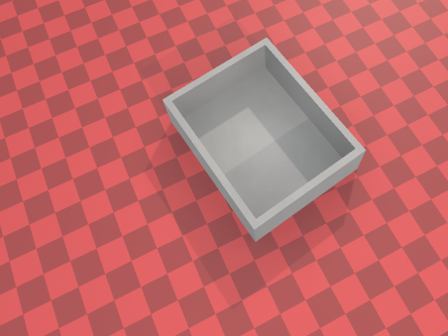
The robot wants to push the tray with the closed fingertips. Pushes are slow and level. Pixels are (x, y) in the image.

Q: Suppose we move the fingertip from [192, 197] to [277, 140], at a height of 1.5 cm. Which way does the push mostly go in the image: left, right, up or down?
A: right

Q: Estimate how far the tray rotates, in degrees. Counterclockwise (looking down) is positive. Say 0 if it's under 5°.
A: 12
